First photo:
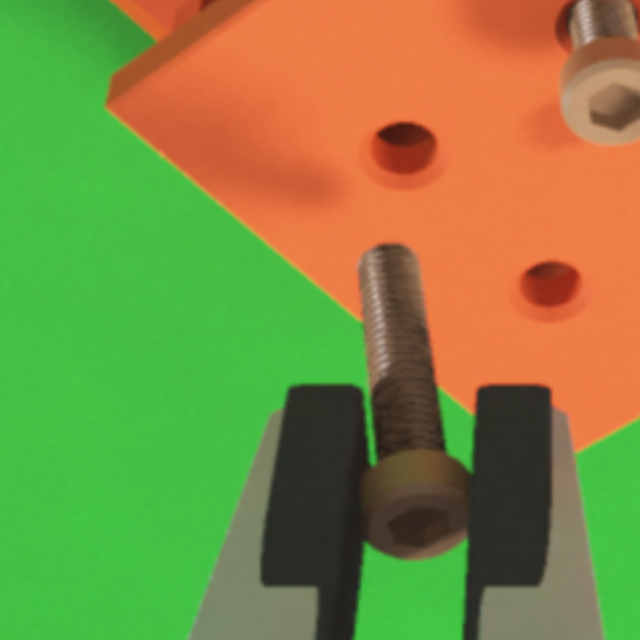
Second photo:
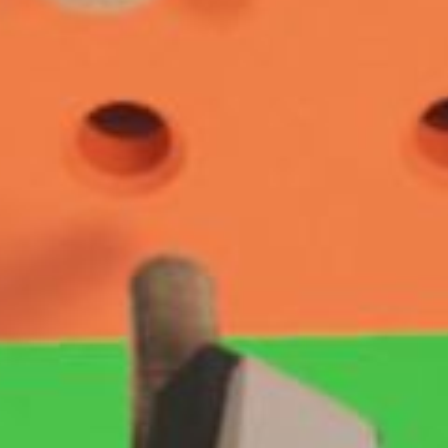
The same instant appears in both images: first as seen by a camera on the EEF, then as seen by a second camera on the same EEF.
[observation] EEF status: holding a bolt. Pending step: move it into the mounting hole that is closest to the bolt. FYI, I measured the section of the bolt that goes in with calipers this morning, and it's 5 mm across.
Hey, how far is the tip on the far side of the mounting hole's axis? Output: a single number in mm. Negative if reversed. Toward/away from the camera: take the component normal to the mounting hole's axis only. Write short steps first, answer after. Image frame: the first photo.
The first photo: tip at [388, 263], mounting hole at [404, 155]
The second photo: tip at [171, 286], mounting hole at [123, 148]
Let g be the gap along the axis, d the offset away from the first photo's camera, and s the offset to the right in the first photo
s ≈ -1.3 mm
In the first photo it looks 8.3 mm out along the axis: 0.63 g + 0.78 d + 0.01 s = 8.3
In the second photo it looks 3.1 mm across the axis (right is positive): 0.83 d + 0.56 s = 3.1
Solving: g = 7.5 mm, d = 4.6 mm
Final answer: +4.6

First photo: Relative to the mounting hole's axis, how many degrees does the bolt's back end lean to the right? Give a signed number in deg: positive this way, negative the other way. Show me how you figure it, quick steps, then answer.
Tip at [388, 263]
20 mm back along its center line: [412, 461]
If it were straight, that would be at [388, 462]
The difference has a component of 23.8 px to the right
At about 14.82 px/mm, that's 23.8 / 14.82 = 1.6 mm
Its back end leans asin(1.6 / 20) = 5° that way, so its tip points to the left
Final answer: +5

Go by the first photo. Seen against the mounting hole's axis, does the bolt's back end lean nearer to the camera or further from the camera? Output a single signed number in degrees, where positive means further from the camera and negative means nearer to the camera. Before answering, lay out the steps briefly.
Tip at [388, 263]
20 mm back along its center line: [412, 461]
If it were straight, that would be at [388, 462]
The difference has a component of 0.6 px further from the camera
At about 9.91 px/mm, that's 0.6 / 9.91 = 0.1 mm
Its back end leans asin(0.1 / 20) = 0° that way
Final answer: 0
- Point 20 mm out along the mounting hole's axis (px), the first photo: [406, 334]
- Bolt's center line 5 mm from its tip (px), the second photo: [174, 341]
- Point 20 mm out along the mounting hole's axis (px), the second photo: [109, 385]
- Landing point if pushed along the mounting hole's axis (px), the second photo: [174, 201]
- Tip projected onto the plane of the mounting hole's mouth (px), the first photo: [388, 200]

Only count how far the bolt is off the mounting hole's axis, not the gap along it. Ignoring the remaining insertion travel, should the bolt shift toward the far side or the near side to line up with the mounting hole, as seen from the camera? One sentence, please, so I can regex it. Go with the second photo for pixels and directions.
It should shift toward the near side.

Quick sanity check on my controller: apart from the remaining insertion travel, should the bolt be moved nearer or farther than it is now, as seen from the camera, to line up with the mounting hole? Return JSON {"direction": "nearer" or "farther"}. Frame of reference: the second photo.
{"direction": "nearer"}
